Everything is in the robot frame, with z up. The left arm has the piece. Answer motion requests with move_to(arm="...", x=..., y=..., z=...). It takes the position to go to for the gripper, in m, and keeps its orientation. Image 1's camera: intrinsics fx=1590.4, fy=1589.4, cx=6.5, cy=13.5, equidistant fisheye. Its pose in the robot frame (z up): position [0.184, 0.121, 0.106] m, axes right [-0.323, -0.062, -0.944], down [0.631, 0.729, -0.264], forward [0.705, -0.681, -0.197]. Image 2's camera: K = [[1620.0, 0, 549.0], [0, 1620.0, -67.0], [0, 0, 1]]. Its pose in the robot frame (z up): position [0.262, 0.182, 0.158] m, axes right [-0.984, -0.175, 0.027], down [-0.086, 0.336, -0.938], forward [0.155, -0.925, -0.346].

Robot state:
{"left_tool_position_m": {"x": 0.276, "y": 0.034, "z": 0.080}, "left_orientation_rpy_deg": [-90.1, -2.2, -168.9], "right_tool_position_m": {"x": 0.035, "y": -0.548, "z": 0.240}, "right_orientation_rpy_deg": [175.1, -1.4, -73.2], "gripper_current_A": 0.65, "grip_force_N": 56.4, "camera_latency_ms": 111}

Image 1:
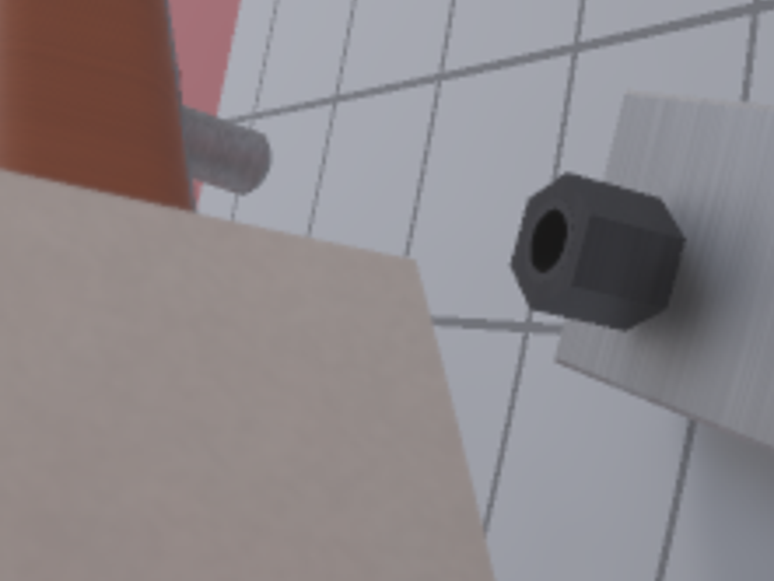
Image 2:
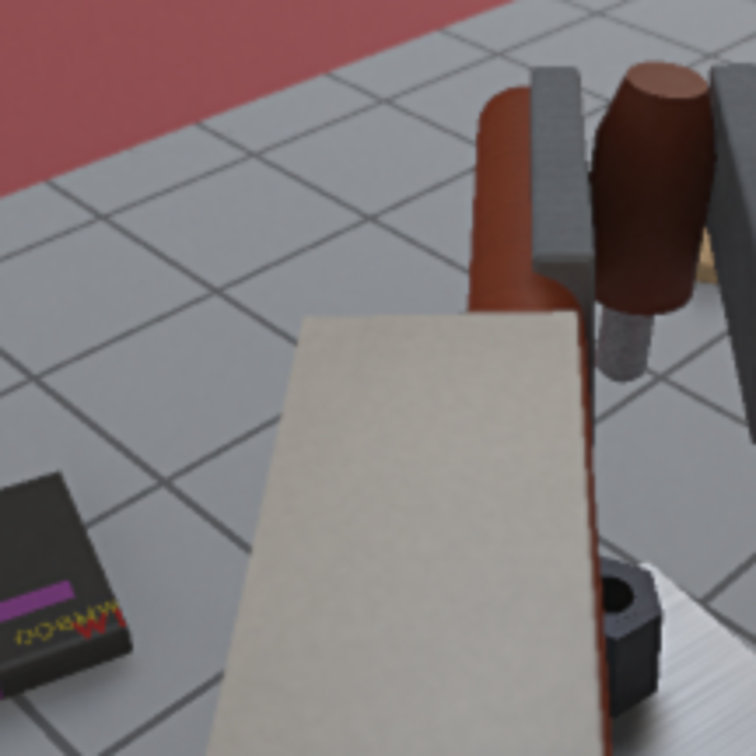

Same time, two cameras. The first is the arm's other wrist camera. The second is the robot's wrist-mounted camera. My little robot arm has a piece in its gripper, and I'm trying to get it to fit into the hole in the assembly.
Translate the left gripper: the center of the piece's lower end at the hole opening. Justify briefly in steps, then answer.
Now at {"x": 0.276, "y": 0.034, "z": 0.080}
Move by {"x": 0.000, "y": 0.000, "z": -0.029}
x: 0.276 + 0.000 = 0.276
y: 0.034 + 0.000 = 0.034
z: 0.080 - 0.029 = 0.051
So: move_to(arm="left", x=0.276, y=0.034, z=0.051)
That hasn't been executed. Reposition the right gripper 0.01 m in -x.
move_to(arm="right", x=0.025, y=-0.548, z=0.240)
